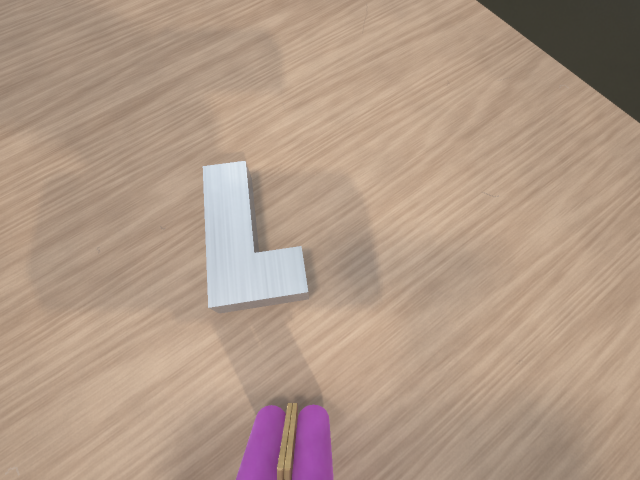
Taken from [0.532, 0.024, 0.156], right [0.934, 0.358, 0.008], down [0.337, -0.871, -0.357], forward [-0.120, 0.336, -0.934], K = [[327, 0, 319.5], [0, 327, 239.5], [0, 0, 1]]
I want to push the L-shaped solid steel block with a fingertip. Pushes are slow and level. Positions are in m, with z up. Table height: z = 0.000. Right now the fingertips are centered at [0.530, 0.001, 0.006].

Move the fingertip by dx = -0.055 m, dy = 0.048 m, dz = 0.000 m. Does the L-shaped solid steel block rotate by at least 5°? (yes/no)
yes

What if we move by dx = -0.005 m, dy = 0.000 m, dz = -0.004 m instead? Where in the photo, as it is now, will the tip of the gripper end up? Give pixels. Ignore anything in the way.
[282, 413]

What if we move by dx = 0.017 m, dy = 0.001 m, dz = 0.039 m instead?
[337, 461]
